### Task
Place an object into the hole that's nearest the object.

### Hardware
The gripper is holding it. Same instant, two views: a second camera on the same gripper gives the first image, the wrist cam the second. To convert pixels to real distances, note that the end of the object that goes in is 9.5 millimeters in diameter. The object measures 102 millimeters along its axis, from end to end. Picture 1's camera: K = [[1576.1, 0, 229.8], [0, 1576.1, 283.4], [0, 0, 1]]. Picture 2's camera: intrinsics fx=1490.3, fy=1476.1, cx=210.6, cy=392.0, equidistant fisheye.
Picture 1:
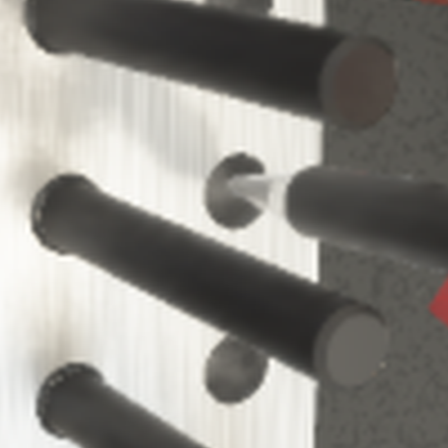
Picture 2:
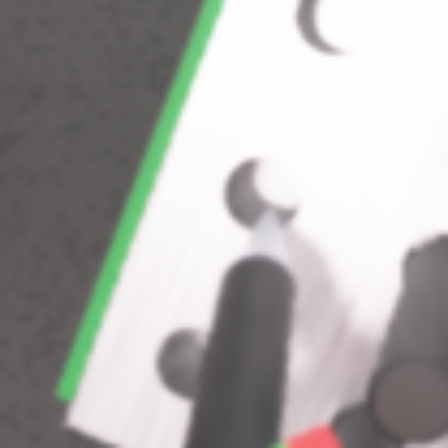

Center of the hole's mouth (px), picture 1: (237, 191)
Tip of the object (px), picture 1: (232, 184)
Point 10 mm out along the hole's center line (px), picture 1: (272, 204)
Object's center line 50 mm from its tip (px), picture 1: (385, 216)
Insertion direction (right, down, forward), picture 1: [-0.52, -0.24, 0.82]
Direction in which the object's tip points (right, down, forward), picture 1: [-0.38, -0.14, 0.91]
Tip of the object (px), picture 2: (270, 215)
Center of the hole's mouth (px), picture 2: (261, 194)
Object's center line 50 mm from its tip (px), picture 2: (247, 351)
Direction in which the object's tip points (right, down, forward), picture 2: [0.09, -0.44, 0.89]
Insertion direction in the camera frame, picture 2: [0.19, -0.27, 0.94]
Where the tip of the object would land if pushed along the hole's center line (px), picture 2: (272, 212)
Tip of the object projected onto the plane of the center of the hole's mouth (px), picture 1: (223, 181)
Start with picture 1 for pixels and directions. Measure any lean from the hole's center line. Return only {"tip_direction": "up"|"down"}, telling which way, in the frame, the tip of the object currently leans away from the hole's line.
{"tip_direction": "down"}
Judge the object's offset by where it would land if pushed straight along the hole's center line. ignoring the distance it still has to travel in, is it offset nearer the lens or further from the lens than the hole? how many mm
nearer the lens, 3 mm
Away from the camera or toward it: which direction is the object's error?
Toward the camera.
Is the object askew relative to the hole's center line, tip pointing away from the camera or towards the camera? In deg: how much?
Away, 11 degrees
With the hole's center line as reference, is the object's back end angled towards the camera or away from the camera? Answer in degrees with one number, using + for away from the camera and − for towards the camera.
-11
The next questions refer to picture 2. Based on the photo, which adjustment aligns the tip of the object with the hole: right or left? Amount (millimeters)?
Left, 2 mm
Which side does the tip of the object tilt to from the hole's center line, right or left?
Left
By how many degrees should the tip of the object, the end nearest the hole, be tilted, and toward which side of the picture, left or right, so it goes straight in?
5° to the right
